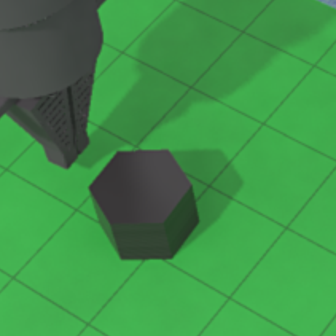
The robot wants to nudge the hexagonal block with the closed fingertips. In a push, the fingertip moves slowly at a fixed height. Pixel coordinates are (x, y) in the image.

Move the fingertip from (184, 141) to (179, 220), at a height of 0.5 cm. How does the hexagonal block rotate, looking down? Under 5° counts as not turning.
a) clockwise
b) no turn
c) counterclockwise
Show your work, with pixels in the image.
In the image, it goes mostly down.
The center of mass is at (144, 204). Projected to the push's height, it's at (148, 218).
The push's line passes right of the center of mass.
Pushing down, right of the center of mass, turns it clockwise.
Answer: a
